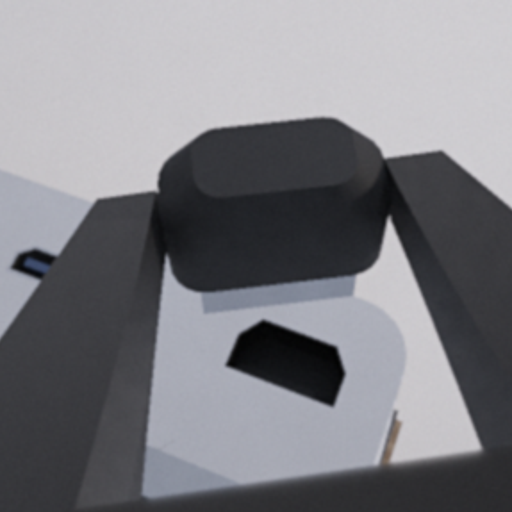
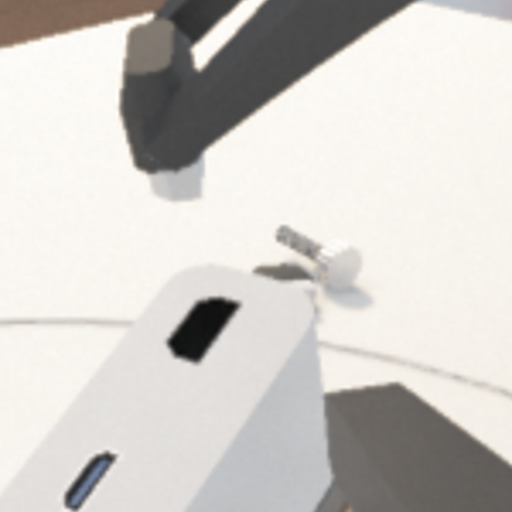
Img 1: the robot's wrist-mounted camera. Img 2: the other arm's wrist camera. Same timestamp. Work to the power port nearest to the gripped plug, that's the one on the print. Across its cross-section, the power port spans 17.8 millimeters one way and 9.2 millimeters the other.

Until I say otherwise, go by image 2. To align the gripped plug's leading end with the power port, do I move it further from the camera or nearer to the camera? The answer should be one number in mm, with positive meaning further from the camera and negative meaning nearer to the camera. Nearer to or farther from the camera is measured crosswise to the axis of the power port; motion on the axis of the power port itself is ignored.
2

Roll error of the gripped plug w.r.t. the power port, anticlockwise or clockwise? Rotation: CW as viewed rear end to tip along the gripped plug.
Anticlockwise

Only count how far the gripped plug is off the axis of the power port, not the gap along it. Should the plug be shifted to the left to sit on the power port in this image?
Yes

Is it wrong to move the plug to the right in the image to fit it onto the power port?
Yes

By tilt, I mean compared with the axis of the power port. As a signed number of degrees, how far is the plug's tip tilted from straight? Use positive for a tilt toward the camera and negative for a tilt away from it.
+2°

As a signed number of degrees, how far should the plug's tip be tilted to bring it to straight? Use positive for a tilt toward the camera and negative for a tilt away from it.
-2°

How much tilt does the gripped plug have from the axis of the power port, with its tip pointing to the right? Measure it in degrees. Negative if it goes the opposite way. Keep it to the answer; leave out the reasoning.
1

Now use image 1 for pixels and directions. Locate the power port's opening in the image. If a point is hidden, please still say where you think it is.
(289, 359)

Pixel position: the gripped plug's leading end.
(274, 271)

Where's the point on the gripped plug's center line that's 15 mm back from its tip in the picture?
(274, 210)

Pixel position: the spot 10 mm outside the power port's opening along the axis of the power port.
(288, 336)

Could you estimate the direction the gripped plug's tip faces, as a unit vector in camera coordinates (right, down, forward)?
[0.00, 0.55, 0.84]

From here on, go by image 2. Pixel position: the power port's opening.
(201, 327)

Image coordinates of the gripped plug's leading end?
(179, 171)

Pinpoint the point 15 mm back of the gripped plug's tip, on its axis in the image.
(162, 101)

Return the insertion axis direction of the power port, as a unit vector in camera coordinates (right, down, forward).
[0.19, 0.68, 0.71]

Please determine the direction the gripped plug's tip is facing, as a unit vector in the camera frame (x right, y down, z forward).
[0.22, 0.69, 0.69]

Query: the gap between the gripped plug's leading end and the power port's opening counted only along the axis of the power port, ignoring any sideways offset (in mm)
40

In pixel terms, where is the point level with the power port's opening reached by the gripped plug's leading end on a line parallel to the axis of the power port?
(213, 332)

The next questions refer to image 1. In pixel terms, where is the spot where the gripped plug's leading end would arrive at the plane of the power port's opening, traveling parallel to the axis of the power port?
(280, 376)

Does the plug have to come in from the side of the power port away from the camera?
No

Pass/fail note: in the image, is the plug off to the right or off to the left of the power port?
Off to the left

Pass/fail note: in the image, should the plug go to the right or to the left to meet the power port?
To the right
